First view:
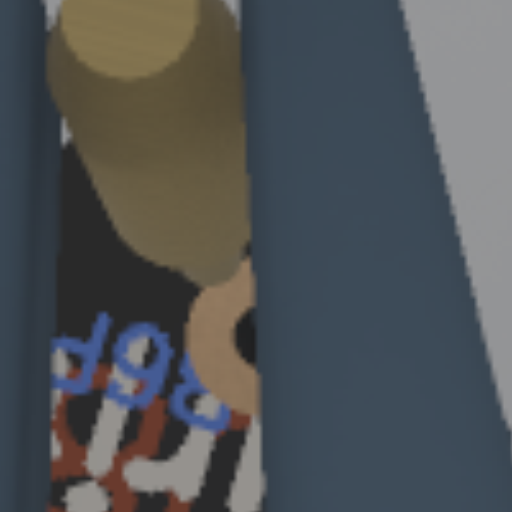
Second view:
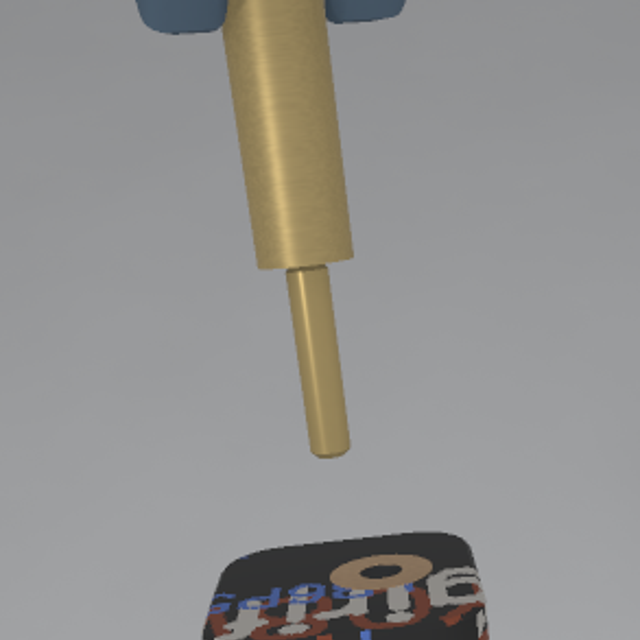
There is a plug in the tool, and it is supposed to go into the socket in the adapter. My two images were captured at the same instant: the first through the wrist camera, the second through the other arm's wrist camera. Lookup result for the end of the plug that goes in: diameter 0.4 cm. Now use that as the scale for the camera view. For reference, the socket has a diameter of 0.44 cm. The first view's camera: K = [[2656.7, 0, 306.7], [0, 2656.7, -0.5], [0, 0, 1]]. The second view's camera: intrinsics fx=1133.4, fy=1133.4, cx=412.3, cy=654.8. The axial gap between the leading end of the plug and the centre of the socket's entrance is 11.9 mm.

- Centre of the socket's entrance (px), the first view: (267, 336)
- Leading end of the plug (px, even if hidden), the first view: (210, 256)
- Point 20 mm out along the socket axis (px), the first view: (250, 274)
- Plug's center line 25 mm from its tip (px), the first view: (177, 157)
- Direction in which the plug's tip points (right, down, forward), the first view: [0.03, 0.30, 0.95]
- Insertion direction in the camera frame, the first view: [0.03, 0.30, 0.95]
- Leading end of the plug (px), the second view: (331, 455)
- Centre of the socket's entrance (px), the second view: (381, 571)
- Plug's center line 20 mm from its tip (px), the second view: (302, 239)
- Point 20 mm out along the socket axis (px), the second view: (356, 370)
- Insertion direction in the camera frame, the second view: [0.10, 0.91, 0.39]
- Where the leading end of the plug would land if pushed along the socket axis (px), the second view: (346, 569)
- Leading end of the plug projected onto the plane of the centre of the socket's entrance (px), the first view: (223, 293)
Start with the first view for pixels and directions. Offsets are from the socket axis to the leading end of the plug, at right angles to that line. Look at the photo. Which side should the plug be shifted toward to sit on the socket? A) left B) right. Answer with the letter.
B
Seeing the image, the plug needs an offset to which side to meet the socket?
The right
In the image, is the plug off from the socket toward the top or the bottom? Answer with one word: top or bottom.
top
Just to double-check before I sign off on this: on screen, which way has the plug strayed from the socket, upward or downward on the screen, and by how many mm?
Upward, 3 mm
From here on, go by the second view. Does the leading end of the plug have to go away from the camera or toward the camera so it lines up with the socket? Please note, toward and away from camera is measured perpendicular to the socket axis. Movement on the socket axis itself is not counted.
Toward
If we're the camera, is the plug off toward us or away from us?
away from us
